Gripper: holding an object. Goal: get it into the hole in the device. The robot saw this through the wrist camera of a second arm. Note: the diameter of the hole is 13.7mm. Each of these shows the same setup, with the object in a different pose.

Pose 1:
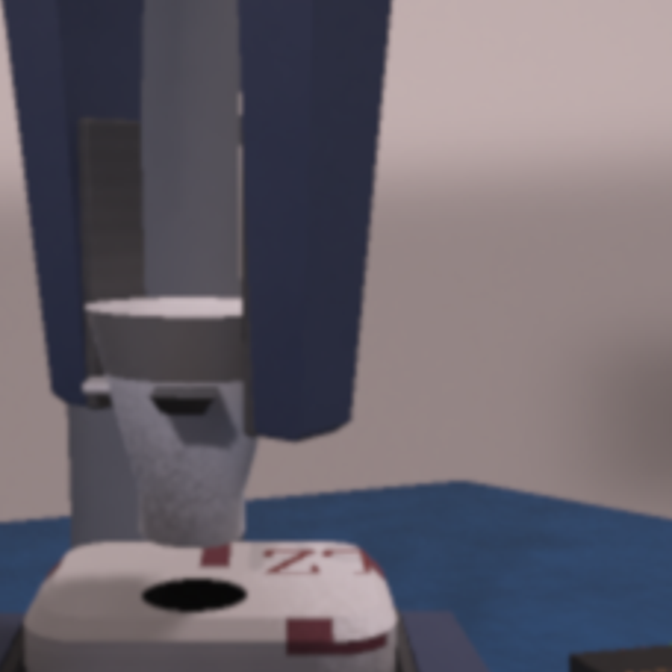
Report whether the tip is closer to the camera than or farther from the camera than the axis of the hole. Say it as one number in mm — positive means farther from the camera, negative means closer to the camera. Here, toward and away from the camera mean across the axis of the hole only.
-0.2
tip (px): (192, 534)
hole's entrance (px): (194, 594)
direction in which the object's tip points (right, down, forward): [-0.01, 0.98, 0.20]

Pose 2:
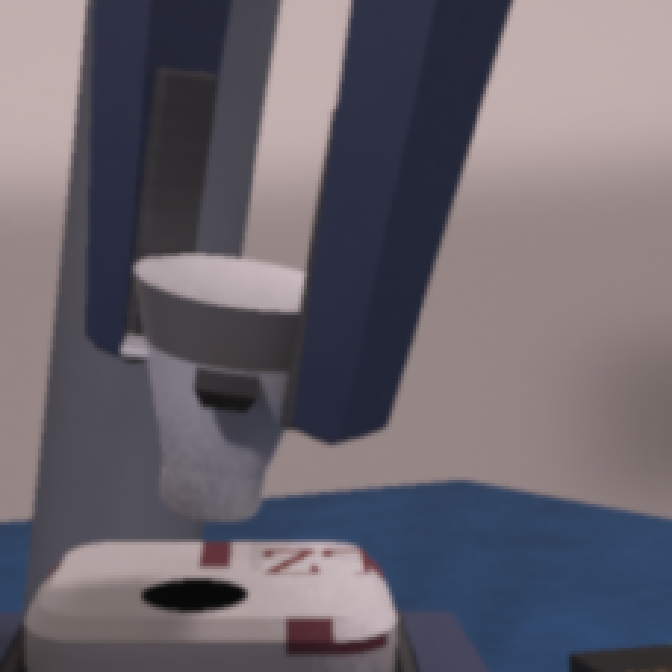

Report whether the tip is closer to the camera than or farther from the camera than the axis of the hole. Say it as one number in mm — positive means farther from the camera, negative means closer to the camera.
+2.0
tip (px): (209, 501)
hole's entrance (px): (194, 594)
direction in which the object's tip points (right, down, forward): [-0.15, 0.93, 0.35]

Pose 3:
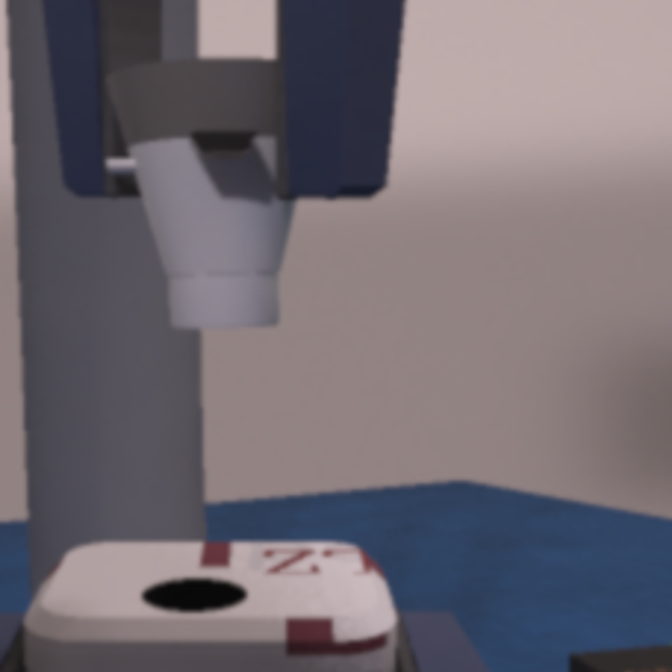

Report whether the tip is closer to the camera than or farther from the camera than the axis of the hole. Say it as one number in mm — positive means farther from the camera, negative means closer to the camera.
-3.5
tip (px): (225, 326)
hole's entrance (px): (194, 594)
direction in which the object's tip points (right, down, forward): [0.03, 0.99, 0.13]

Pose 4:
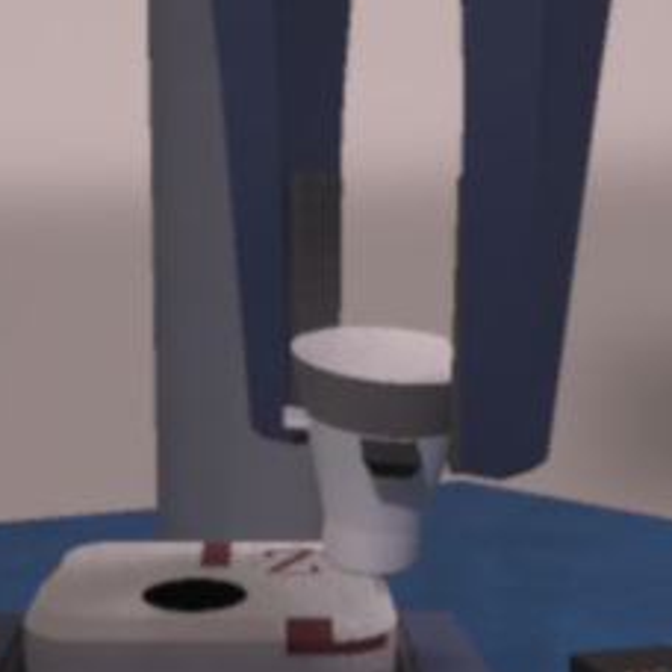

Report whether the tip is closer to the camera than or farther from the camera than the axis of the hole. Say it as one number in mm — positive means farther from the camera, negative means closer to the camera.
+12.8
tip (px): (368, 553)
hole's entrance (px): (194, 594)
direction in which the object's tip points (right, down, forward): [-0.07, 0.94, 0.35]

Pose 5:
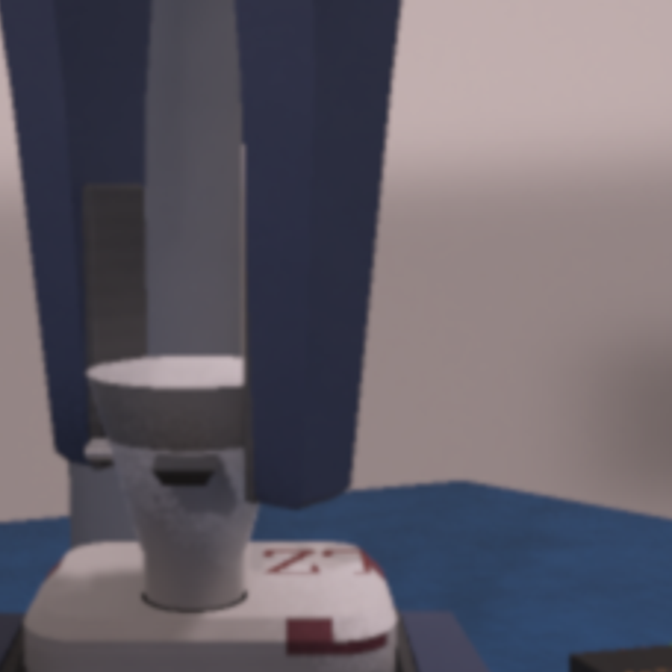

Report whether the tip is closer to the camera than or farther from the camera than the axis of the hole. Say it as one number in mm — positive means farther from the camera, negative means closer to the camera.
0.0
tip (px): (194, 593)
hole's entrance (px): (194, 594)
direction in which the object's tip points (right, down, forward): [0.00, 0.98, 0.21]

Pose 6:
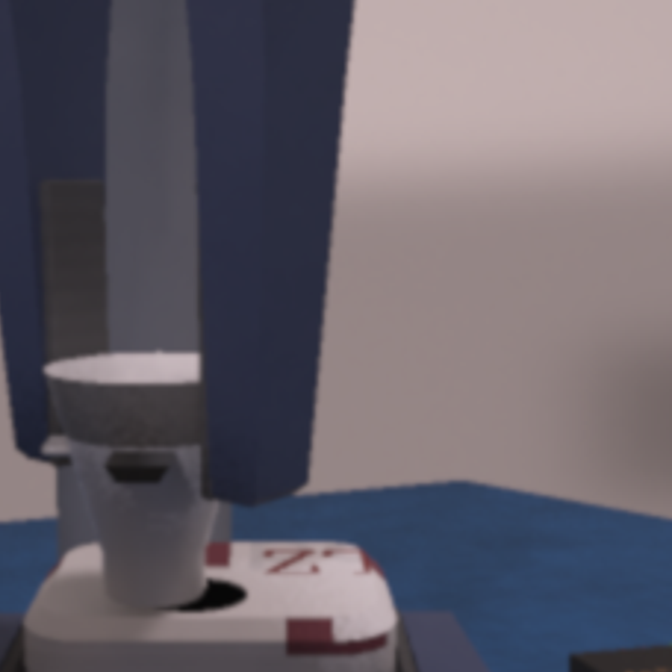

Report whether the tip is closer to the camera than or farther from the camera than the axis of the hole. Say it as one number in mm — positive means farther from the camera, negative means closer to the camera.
-0.4
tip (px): (154, 591)
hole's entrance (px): (194, 594)
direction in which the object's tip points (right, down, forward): [0.00, 0.98, 0.21]

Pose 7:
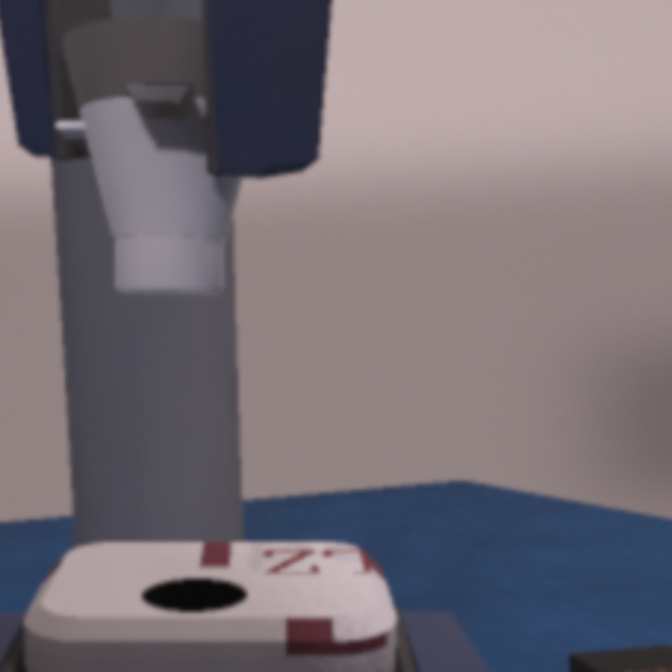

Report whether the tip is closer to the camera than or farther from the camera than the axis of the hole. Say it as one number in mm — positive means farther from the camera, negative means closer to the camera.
-1.5
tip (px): (169, 292)
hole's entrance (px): (194, 594)
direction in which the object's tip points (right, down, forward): [-0.01, 1.00, 0.07]

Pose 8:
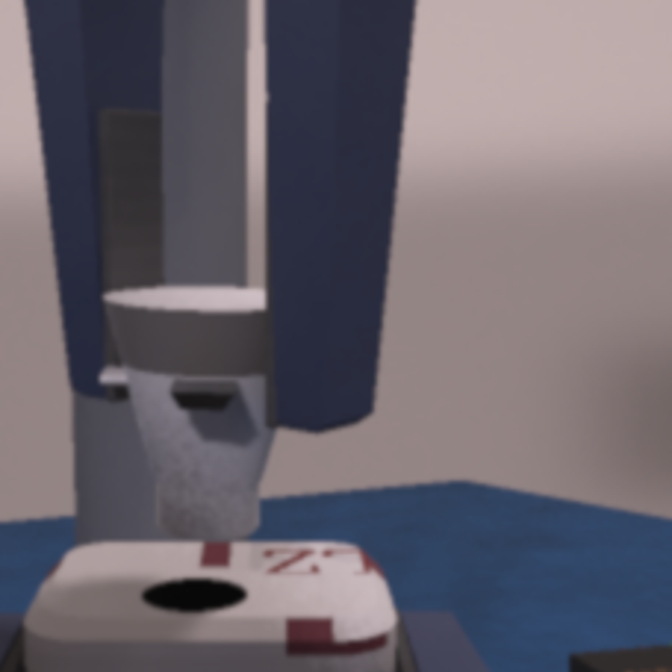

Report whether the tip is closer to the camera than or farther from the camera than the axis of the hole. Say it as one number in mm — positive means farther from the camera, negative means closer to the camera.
-0.3
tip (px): (207, 526)
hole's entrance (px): (194, 594)
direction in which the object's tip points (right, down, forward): [-0.02, 0.97, 0.23]
